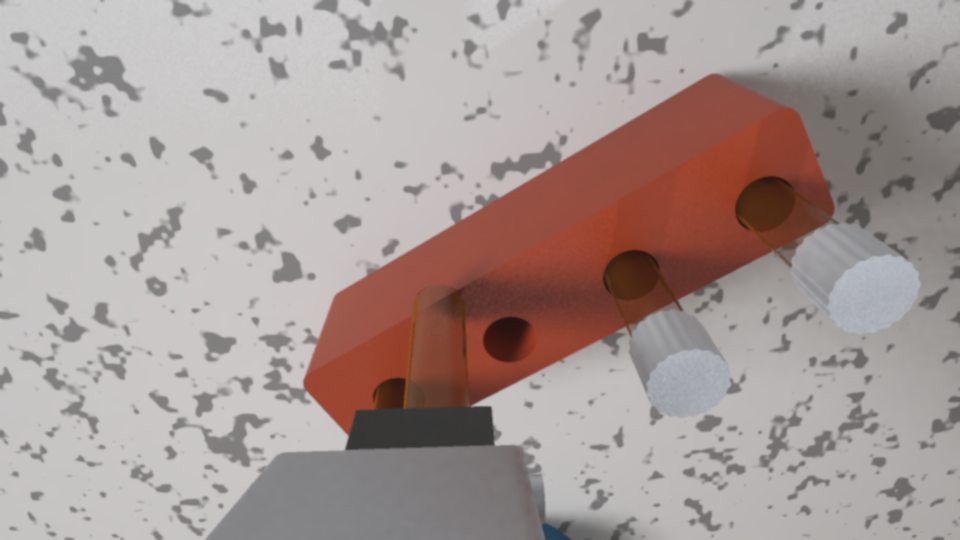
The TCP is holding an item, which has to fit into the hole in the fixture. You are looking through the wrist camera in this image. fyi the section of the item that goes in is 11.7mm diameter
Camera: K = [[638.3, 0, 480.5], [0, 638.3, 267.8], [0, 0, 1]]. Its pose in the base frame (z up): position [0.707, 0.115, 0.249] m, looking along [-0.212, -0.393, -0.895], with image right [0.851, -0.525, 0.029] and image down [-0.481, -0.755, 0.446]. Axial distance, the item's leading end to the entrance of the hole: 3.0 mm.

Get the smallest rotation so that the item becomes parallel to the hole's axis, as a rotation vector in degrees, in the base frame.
[-2, 0, 0]
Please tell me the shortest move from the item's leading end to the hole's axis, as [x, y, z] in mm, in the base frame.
[7.9, -18.7, 0.0]
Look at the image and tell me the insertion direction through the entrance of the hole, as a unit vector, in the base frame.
[0.00, 0.00, -1.00]
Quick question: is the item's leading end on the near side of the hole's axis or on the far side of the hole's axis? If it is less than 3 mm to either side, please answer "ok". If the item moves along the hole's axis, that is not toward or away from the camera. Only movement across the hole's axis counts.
Near side
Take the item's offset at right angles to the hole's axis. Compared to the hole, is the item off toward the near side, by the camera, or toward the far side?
Toward the near side, 12 mm.
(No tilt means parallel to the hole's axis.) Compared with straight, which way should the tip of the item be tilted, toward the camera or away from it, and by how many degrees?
Away from the camera, 2°
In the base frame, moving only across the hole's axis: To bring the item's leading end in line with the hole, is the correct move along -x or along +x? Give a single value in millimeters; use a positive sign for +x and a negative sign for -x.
+8
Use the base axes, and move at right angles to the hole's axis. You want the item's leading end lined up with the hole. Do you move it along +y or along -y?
-y
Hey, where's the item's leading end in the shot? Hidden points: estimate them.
(439, 304)
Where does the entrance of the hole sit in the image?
(510, 340)
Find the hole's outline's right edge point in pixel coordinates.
(537, 338)
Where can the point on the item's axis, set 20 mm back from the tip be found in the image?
(437, 357)
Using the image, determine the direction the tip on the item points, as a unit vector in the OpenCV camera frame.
[-0.04, -0.48, 0.88]
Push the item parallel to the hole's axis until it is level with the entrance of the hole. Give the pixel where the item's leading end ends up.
(439, 298)
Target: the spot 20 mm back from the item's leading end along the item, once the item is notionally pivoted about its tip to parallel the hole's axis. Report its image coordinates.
(436, 354)
